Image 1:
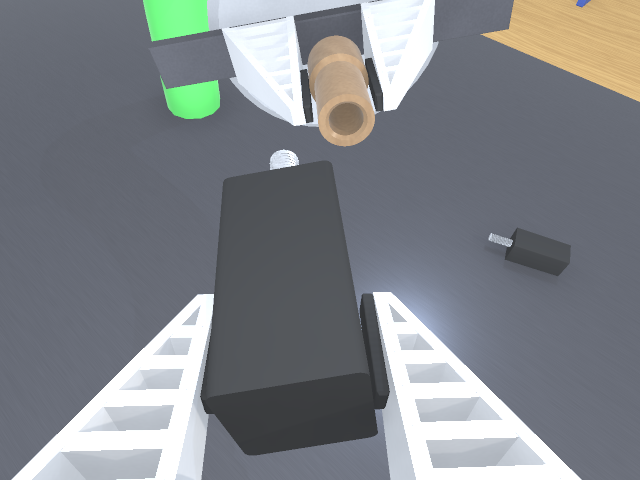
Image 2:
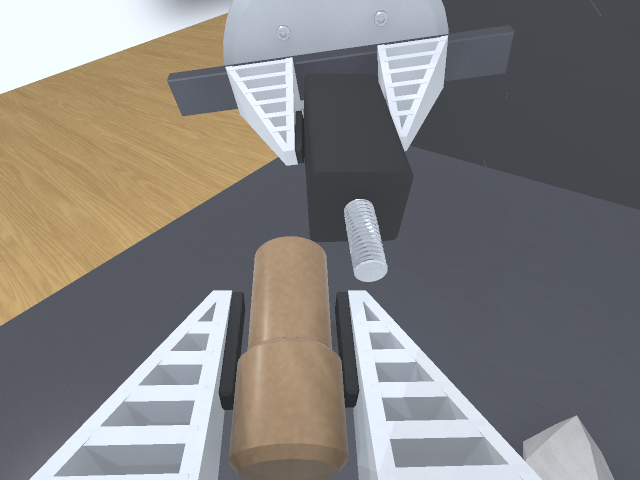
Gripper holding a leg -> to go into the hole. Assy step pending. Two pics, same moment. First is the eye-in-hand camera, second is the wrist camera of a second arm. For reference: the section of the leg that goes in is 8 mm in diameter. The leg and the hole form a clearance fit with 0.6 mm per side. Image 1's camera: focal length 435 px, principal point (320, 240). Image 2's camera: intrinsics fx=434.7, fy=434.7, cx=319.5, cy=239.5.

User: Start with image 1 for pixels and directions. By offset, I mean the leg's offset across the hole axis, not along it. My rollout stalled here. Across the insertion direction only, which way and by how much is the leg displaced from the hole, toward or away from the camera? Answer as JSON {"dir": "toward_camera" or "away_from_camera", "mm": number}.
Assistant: {"dir": "away_from_camera", "mm": 8.9}
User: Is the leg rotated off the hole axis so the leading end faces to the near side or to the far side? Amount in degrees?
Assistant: 1.5° to the near side
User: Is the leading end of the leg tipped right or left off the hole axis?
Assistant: left
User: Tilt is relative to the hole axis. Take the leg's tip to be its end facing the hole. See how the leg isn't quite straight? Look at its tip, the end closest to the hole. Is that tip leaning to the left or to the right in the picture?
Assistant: Left
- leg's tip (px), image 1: (284, 161)
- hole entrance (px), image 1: (346, 121)
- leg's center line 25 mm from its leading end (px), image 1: (287, 222)
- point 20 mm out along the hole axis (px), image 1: (355, 163)
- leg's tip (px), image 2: (371, 272)
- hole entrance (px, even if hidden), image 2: (290, 259)
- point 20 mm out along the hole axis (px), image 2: (291, 193)
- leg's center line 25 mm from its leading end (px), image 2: (356, 198)
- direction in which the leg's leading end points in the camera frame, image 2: [0.08, 0.74, -0.67]
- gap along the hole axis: 2.5 mm
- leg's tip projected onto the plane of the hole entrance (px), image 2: (372, 281)
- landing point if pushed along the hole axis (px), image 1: (284, 156)
